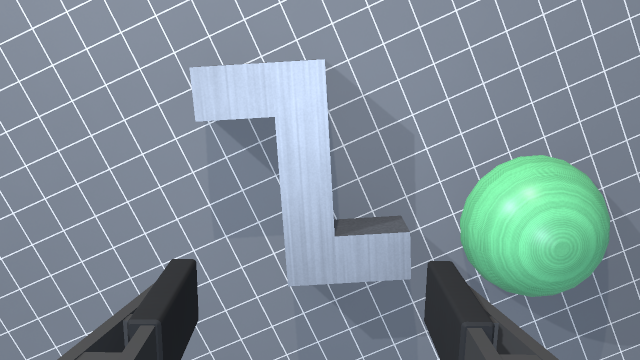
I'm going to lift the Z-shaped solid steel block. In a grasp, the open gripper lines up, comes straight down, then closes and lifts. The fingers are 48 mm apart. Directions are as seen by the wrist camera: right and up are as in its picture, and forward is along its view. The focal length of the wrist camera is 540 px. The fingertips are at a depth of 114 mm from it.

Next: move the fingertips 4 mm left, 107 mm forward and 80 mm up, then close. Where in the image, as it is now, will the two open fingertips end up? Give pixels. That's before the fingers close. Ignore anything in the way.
(247, 41) and (365, 42)

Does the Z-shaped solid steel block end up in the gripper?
No.

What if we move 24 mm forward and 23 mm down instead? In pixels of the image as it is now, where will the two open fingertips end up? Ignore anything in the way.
(219, 358) and (406, 359)
